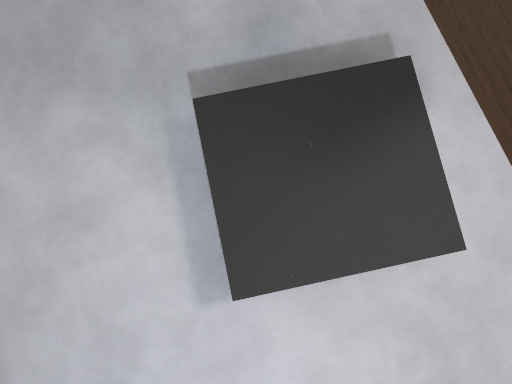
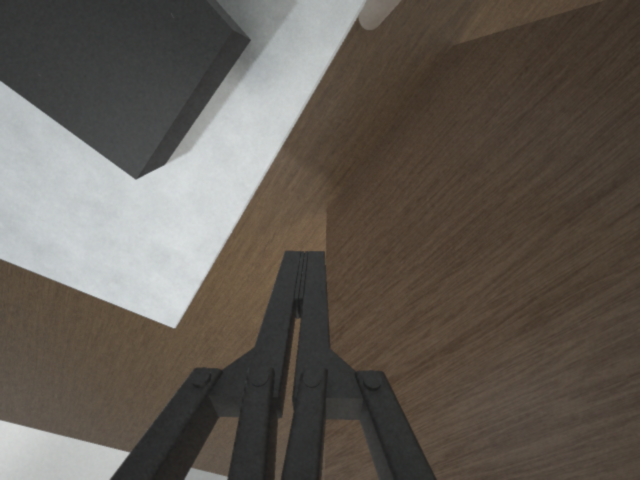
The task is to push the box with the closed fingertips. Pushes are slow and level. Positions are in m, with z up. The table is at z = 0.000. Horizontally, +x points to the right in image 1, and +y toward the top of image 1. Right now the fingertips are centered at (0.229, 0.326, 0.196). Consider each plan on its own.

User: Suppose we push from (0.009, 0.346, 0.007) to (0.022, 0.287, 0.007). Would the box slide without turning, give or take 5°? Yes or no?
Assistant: Yes

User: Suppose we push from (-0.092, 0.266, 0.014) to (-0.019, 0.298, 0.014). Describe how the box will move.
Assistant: It slides, and turns clockwise by about 25° (seen from above).

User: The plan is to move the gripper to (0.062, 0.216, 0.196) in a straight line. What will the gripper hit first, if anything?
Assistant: Nothing

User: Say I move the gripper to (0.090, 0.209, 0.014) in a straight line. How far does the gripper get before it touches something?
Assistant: About 0.203 m

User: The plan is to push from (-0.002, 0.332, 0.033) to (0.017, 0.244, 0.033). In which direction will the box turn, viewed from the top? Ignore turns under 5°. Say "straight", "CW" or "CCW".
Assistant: CCW

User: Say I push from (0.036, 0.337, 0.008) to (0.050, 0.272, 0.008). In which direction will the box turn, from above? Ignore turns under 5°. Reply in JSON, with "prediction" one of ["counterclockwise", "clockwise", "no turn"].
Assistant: {"prediction": "clockwise"}

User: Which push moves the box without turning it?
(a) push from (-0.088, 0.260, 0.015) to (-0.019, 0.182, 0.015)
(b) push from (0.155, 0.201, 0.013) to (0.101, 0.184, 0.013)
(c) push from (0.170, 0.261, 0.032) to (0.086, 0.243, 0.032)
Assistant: (c)

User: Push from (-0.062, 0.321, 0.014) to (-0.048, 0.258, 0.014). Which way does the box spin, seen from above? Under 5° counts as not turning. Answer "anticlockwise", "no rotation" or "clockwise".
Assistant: anticlockwise

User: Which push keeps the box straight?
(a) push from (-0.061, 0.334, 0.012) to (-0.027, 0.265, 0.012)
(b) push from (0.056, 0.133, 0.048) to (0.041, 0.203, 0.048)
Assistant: (b)

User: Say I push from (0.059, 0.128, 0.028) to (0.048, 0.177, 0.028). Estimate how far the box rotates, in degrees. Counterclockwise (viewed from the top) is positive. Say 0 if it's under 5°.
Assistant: 0

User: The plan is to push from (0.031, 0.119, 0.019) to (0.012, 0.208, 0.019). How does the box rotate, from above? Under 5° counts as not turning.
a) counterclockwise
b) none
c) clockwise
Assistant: c

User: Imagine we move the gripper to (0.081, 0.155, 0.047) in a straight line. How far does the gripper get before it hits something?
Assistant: About 0.261 m

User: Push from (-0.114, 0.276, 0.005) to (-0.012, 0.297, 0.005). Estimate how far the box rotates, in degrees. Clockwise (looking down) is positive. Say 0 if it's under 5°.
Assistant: 24
